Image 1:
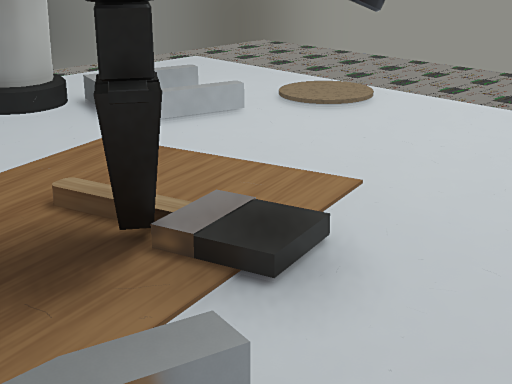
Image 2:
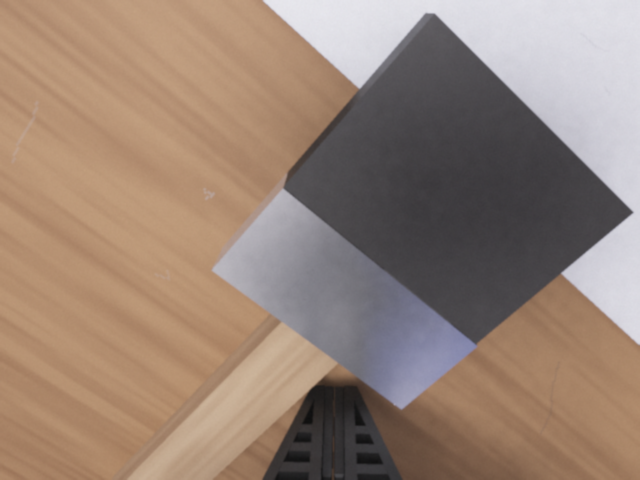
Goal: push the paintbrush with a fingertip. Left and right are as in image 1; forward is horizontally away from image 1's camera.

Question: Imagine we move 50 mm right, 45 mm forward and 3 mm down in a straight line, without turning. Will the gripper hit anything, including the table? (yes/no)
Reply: yes
